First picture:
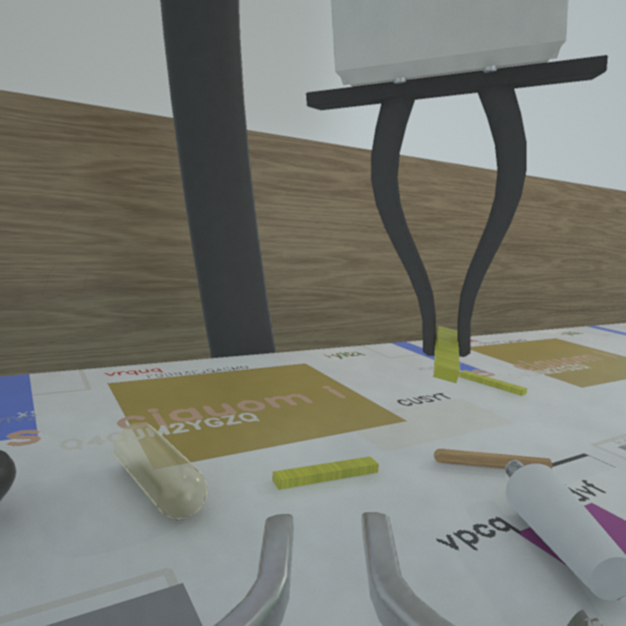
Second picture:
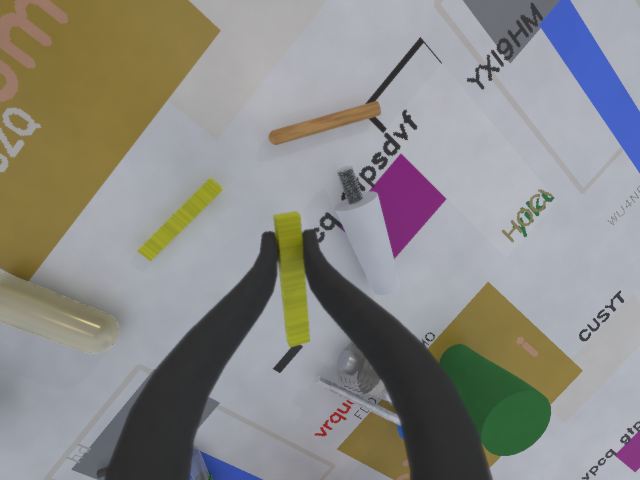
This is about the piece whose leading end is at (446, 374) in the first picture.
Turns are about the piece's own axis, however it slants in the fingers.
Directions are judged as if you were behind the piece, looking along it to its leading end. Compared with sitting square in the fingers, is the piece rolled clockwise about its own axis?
no
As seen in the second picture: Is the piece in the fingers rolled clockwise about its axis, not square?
no
